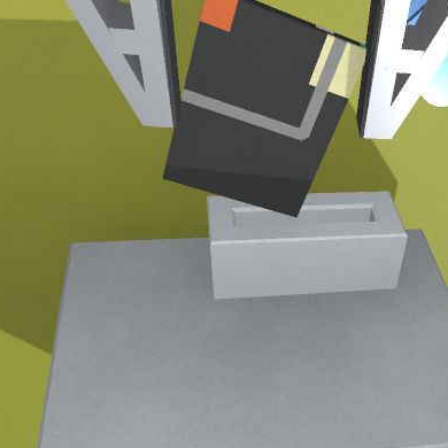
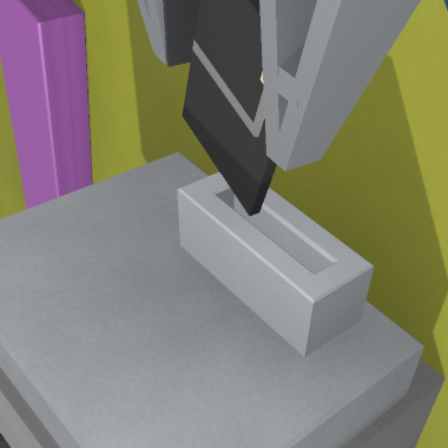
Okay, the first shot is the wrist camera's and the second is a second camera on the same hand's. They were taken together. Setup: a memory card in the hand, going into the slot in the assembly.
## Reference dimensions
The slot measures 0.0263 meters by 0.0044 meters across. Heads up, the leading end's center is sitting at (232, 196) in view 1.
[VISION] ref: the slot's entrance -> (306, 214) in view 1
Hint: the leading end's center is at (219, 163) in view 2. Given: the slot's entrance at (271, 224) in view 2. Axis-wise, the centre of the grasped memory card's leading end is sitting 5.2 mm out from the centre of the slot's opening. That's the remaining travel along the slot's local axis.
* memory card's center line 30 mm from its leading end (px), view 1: (287, 31)
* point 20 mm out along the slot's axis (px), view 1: (313, 115)
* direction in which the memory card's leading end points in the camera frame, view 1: [-0.39, 0.65, 0.65]
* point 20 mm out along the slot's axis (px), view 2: (280, 121)
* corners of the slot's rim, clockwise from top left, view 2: (215, 191), (234, 183), (333, 260), (314, 271)
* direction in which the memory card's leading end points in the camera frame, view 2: [-0.28, 0.47, 0.84]
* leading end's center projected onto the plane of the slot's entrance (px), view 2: (219, 187)
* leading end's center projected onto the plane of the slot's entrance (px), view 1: (233, 219)
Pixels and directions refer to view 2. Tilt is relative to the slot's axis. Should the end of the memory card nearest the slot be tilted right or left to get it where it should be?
right
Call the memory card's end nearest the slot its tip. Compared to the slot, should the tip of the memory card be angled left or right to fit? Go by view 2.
Right.
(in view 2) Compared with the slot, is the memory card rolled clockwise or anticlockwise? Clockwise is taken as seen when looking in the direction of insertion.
clockwise
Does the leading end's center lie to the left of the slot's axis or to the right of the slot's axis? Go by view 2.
left
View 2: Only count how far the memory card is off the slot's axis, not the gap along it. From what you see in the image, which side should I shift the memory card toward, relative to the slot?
The right
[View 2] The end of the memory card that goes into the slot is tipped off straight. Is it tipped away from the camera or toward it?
away
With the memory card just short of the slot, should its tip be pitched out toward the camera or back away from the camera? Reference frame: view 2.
Out toward the camera
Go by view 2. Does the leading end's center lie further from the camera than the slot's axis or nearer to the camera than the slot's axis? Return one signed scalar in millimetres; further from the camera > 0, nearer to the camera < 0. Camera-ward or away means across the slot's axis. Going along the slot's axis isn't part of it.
9.8
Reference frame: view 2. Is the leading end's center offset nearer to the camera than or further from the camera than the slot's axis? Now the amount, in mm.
further, 9.8 mm
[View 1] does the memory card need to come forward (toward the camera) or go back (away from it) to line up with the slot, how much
back, 2.4 mm
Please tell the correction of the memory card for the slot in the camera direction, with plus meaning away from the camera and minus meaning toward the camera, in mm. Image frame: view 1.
+2.4 mm
